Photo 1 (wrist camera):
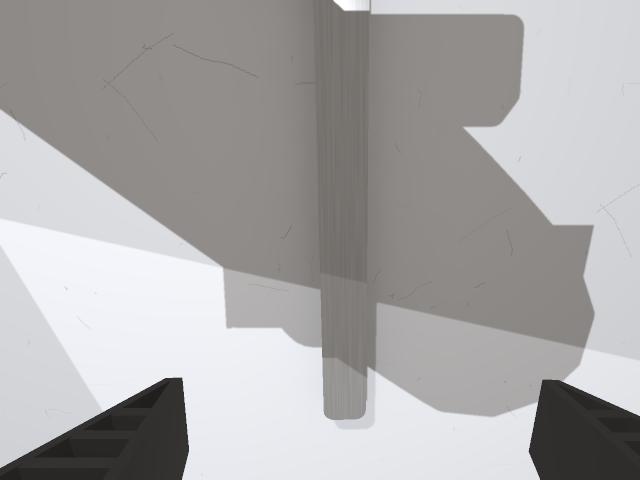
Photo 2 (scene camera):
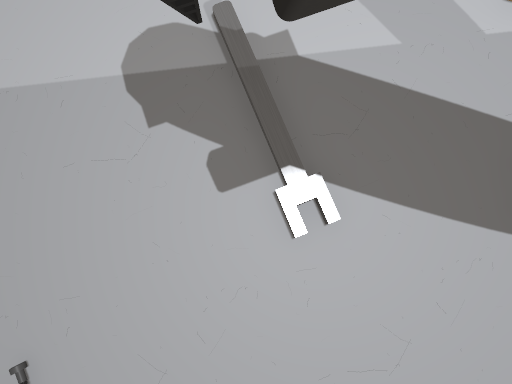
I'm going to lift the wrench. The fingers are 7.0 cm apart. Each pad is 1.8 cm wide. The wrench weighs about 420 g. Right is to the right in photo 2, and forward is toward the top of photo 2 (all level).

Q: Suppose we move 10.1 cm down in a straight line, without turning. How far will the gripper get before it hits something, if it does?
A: All the way
